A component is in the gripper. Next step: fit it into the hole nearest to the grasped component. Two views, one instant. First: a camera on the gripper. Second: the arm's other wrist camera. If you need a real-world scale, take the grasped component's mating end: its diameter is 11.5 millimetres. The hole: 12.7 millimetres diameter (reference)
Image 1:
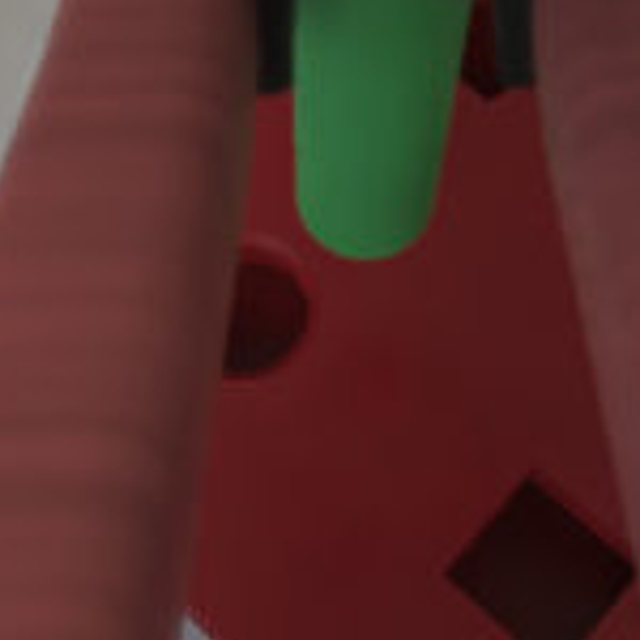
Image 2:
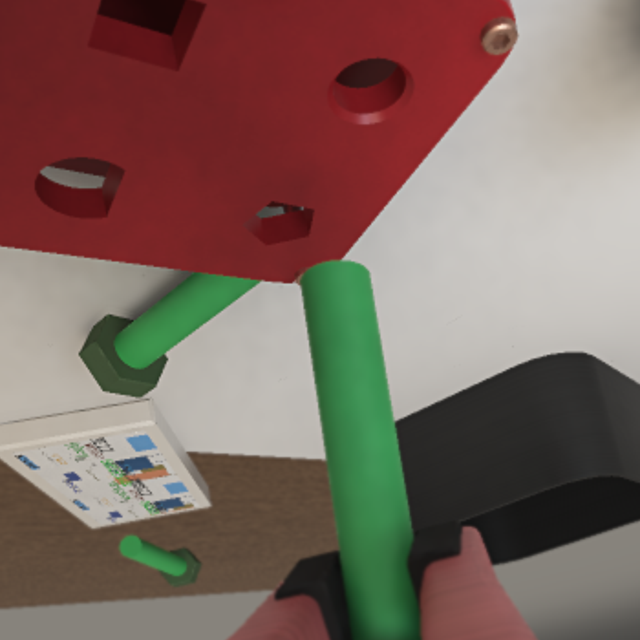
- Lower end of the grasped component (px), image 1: [365, 192]
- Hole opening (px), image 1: [243, 304]
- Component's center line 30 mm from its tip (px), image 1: [377, 51]
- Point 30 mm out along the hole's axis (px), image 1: [213, 204]
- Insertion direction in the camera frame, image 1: [0.08, 0.44, 0.90]
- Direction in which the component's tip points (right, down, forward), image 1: [0.02, 0.43, 0.90]
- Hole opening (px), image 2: [370, 92]
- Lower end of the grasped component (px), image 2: [335, 279]
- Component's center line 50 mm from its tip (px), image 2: [381, 576]
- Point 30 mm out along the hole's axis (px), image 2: [408, 250]
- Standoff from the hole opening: 31 mm
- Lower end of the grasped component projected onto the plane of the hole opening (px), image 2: [299, 114]
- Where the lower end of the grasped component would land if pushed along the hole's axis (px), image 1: [373, 298]

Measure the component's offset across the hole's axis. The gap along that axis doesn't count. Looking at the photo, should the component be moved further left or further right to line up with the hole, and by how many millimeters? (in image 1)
Further left, 13 mm

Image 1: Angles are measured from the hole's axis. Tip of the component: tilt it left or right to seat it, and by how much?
Right by 3°

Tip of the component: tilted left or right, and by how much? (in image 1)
Left by 3°

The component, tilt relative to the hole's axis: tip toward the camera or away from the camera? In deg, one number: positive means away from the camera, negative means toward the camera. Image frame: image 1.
1

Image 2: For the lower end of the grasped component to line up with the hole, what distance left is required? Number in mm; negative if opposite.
-13

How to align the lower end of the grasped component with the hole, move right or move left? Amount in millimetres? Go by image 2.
Right, 13 mm
